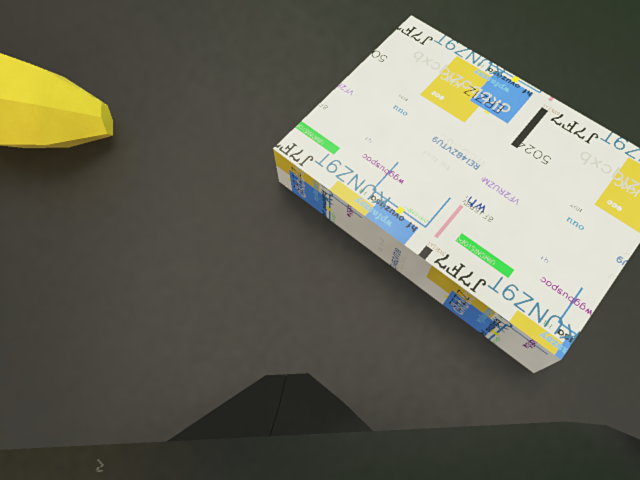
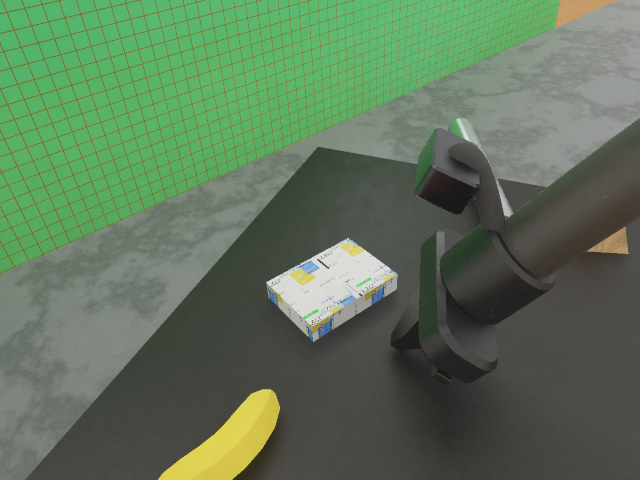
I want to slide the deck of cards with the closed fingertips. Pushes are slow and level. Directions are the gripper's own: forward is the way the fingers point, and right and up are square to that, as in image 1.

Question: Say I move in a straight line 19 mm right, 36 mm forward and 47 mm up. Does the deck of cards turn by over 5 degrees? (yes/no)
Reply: yes

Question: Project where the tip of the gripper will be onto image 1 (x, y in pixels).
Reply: (346, 181)

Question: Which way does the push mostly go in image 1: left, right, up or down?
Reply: up

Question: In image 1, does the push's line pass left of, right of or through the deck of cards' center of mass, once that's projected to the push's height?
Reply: Left of it

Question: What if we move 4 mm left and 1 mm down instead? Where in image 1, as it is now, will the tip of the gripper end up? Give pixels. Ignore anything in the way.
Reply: (271, 394)

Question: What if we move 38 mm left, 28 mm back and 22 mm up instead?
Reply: (72, 372)
